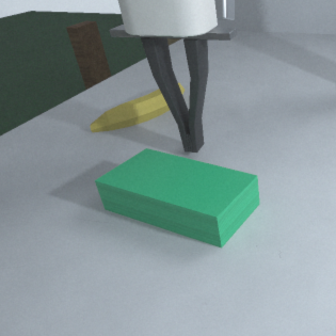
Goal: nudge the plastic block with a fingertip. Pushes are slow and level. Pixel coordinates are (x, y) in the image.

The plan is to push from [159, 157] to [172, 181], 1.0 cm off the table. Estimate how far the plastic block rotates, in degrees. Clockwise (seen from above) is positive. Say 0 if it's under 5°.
-15
